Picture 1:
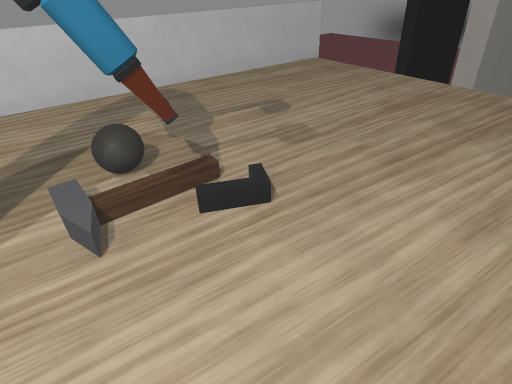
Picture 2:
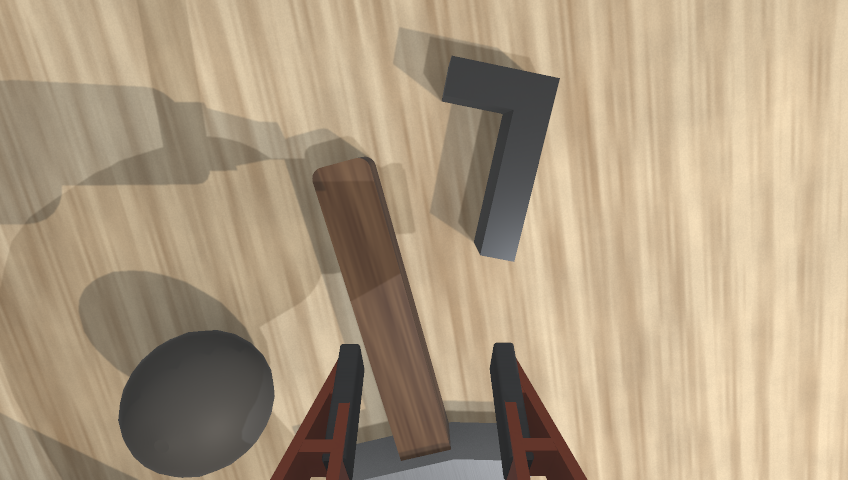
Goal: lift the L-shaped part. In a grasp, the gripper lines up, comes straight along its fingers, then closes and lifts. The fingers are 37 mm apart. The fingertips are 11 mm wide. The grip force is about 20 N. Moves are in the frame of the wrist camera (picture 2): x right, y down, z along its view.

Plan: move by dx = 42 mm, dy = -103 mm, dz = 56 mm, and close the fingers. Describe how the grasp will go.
A finger hits the L-shaped part on the way in.

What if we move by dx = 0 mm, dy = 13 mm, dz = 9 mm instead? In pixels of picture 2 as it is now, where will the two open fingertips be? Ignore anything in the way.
(366, 390) and (486, 389)

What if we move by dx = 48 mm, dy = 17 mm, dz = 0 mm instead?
(527, 417) and (656, 416)

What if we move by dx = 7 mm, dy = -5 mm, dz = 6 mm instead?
(388, 335) and (511, 335)

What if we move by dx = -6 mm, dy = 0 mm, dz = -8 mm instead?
(337, 364) and (474, 363)

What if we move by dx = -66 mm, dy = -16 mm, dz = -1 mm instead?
(131, 300) and (260, 299)

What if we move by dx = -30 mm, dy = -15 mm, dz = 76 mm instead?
(321, 279) and (401, 278)

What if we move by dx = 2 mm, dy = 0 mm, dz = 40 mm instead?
(382, 328) and (480, 327)
